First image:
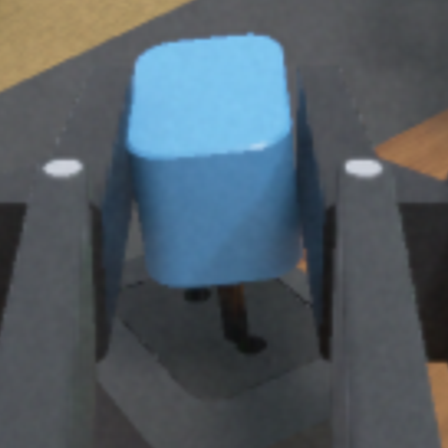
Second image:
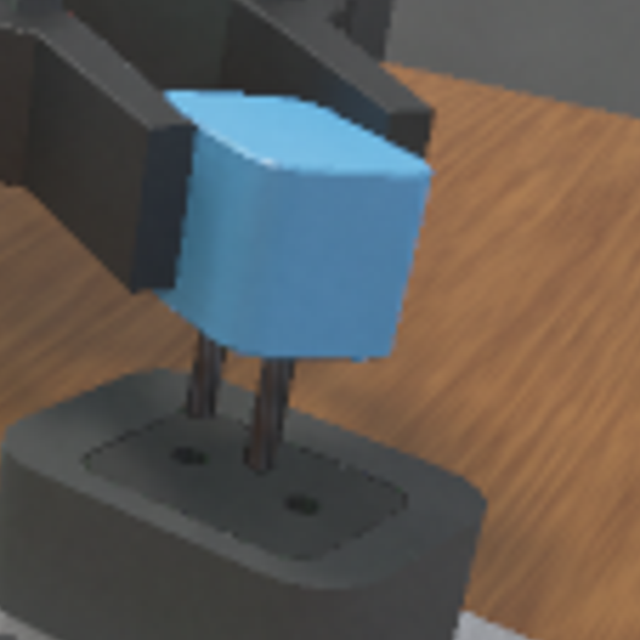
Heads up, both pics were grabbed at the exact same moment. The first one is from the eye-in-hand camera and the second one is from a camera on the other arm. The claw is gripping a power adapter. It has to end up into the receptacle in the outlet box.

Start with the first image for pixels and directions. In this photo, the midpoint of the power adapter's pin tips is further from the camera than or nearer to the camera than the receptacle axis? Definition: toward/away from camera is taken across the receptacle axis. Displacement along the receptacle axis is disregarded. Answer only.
Nearer

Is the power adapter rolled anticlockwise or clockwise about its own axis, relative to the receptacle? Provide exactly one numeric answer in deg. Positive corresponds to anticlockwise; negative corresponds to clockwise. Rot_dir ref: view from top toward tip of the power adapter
-31

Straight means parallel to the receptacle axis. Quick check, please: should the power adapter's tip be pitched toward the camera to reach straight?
Yes

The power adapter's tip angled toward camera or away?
away

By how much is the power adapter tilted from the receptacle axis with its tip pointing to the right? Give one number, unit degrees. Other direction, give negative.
4

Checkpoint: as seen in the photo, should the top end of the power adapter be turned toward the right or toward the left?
right
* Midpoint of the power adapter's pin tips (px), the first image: (235, 301)
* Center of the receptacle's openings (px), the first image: (222, 318)
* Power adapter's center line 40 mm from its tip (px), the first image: (210, 108)
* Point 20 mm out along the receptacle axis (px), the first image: (217, 224)
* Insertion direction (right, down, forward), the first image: [0.05, 0.93, 0.37]
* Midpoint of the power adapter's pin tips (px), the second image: (227, 441)
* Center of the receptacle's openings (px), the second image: (244, 480)
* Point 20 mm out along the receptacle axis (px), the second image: (268, 348)
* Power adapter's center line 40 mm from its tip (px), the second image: (284, 158)
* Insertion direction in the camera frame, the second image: [-0.08, 0.86, 0.50]
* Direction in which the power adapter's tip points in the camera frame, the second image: [-0.12, 0.90, 0.42]
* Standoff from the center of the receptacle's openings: 0.005 m
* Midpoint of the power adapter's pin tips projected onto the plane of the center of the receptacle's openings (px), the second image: (221, 474)
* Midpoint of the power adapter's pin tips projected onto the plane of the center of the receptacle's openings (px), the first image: (237, 325)

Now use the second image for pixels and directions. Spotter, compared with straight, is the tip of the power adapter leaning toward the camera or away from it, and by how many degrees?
Toward the camera, 5°

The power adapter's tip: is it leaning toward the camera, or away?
toward
